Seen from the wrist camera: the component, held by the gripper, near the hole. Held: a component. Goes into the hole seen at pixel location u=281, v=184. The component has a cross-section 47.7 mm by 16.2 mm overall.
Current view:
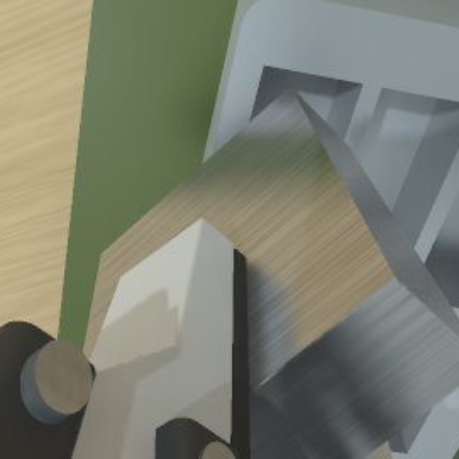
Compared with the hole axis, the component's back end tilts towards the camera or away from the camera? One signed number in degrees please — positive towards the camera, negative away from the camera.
6.0

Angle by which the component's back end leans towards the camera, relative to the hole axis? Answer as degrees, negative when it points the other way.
6.0
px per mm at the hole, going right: 5.0
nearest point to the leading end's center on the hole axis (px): (283, 206)
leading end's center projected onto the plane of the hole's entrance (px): (223, 177)

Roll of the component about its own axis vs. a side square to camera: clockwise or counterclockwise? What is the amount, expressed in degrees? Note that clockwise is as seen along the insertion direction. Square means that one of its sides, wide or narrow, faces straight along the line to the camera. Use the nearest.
35.5° counterclockwise

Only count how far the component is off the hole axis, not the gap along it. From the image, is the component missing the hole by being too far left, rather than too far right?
Yes

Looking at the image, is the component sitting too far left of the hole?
Yes

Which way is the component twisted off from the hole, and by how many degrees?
Clockwise, 35.9°

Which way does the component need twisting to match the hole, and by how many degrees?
Counterclockwise, 35.9°

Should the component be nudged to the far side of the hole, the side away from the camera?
Yes

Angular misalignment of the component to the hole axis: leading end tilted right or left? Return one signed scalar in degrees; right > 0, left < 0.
-6.6

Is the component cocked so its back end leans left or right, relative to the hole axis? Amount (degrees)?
6.6° right
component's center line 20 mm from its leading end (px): (234, 272)
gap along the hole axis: 7 mm
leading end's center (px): (223, 199)
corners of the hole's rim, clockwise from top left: (263, 65), (363, 83), (295, 282), (211, 269)
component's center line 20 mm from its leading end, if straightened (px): (220, 284)
